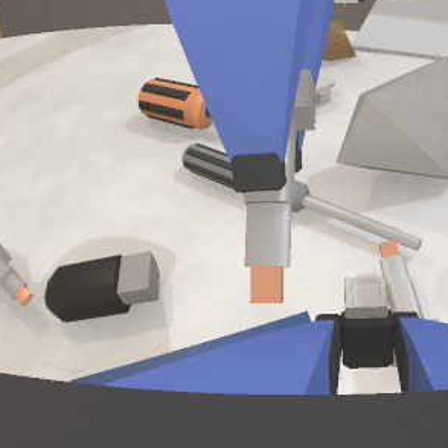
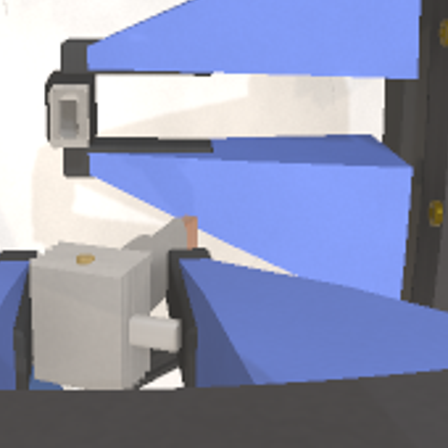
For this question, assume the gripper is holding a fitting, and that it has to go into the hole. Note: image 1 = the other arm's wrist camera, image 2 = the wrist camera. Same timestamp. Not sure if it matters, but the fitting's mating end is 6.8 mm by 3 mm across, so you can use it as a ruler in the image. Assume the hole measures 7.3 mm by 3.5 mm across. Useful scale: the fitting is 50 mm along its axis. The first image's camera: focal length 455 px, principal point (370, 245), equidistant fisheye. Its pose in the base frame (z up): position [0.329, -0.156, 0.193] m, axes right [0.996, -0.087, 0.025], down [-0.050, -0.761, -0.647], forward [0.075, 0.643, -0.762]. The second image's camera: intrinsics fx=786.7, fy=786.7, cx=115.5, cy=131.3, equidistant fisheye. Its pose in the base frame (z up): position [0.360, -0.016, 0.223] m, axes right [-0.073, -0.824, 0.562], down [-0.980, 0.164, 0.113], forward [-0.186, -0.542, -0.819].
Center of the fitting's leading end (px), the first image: (266, 303)
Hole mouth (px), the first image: (365, 281)
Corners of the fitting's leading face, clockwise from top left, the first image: (249, 302), (252, 302), (283, 303), (281, 303)
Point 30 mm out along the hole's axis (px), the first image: (361, 164)
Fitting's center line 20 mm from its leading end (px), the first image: (268, 209)
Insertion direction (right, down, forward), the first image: [0.03, 0.96, 0.29]
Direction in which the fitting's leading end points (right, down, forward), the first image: [0.00, 0.99, -0.12]
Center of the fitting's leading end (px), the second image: (190, 232)
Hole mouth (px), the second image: (68, 119)
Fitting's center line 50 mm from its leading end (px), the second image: (75, 330)
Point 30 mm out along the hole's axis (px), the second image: (60, 153)
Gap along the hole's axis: 4.3 mm
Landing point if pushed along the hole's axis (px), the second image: (188, 225)
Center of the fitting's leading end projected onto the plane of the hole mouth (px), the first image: (269, 321)

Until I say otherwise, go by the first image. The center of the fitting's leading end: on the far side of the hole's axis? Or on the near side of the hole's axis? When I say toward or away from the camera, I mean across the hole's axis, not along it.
Near side

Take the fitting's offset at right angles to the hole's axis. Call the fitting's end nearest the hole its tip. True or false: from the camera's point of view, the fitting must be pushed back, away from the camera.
True

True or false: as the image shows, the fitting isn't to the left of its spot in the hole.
False

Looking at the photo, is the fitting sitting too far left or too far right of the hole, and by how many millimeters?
Too far left, 23.2 mm

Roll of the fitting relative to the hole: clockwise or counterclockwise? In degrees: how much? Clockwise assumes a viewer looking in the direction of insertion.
0 degrees

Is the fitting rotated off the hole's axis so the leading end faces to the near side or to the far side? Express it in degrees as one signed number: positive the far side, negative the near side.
-23

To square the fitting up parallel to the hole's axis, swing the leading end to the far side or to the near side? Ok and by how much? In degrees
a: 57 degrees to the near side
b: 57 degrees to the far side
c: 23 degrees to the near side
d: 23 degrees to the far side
d

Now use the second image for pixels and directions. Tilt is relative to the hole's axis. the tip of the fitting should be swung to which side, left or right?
left

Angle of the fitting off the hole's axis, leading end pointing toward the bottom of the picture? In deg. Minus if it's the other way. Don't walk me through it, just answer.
2

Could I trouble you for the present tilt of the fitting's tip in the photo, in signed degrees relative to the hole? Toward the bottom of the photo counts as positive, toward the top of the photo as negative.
+2°
